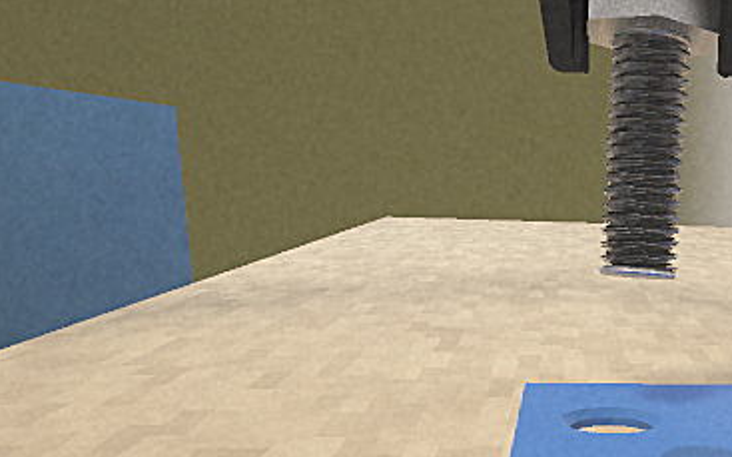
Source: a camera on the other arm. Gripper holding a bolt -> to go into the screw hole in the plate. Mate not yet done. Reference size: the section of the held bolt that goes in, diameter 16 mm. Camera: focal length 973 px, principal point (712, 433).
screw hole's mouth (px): (611, 419)
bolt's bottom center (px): (637, 276)
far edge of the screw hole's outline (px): (612, 409)
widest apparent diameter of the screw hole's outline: 83 px
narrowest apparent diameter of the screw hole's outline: 21 px
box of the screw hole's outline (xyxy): [570, 409, 653, 430]
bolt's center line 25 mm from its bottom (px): (645, 147)
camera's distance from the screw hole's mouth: 20.0 cm
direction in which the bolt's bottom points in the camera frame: [-0.07, 0.99, 0.10]
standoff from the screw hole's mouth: 29 mm
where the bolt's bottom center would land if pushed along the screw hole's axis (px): (635, 418)
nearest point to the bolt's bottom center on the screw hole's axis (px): (613, 276)
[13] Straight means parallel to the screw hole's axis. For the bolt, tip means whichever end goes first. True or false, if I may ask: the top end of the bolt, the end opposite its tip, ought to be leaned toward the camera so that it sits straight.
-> True
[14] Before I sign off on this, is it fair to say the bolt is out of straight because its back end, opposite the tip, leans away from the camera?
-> Yes
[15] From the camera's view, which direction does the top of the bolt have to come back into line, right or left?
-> Left
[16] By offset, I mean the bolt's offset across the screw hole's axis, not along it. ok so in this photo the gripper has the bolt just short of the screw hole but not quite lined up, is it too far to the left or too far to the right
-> too far to the right
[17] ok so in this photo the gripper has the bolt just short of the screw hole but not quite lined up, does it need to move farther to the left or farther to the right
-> farther to the left
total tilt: 10°
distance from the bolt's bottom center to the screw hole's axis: 5 mm
